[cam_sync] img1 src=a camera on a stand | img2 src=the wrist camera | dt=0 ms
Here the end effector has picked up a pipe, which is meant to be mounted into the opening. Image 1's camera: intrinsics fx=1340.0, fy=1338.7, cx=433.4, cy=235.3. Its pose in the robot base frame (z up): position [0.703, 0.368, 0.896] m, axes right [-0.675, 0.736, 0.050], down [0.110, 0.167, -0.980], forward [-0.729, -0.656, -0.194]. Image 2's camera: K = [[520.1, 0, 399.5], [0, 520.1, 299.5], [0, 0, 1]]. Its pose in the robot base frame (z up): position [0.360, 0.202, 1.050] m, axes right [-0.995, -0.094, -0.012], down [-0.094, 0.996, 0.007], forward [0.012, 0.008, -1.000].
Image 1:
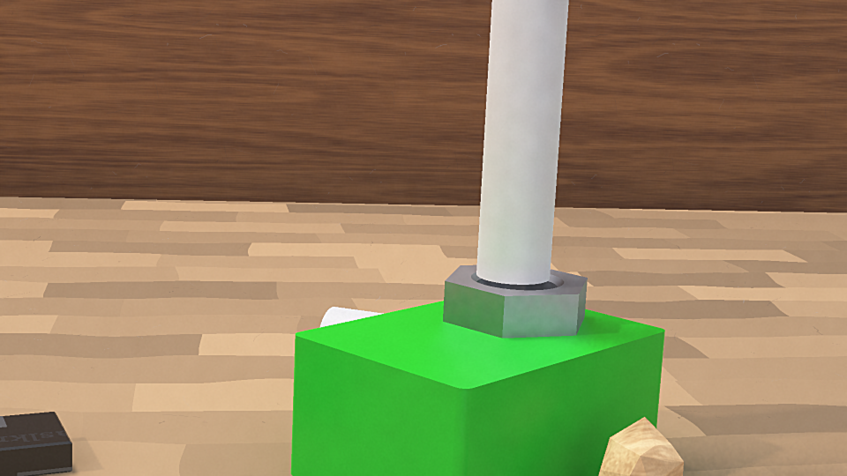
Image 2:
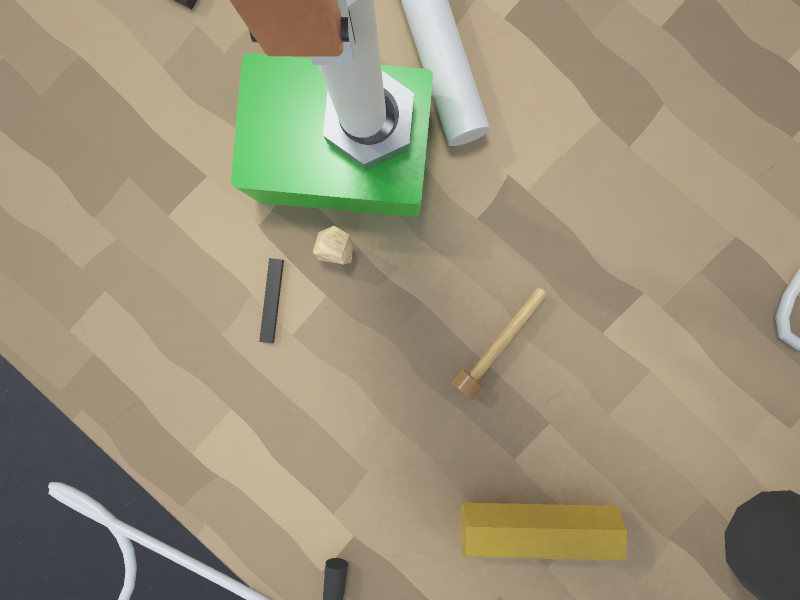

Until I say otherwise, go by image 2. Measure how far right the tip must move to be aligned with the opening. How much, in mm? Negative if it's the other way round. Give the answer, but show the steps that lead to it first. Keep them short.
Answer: Tip at (362, 113), opening at (368, 114)
Gap along the axis ≈ 1.5 mm
Pushed straight in, it lands at (362, 114)
Its miss has a component of 6.0 px left
Scale that way ≈ 2.12 px/mm
Offset = 6.0 / 2.12 = 2.8 mm
=> +2.8
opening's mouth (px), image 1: (517, 279)
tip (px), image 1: (513, 276)
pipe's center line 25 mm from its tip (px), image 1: (518, 195)
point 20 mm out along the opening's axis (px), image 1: (521, 215)
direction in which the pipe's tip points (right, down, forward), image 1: [-0.05, 0.98, 0.19]
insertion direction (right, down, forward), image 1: [-0.05, 0.98, 0.19]
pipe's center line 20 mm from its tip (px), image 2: (358, 97)
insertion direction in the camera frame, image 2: [0.01, -0.01, 1.00]
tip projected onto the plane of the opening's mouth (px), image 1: (512, 280)
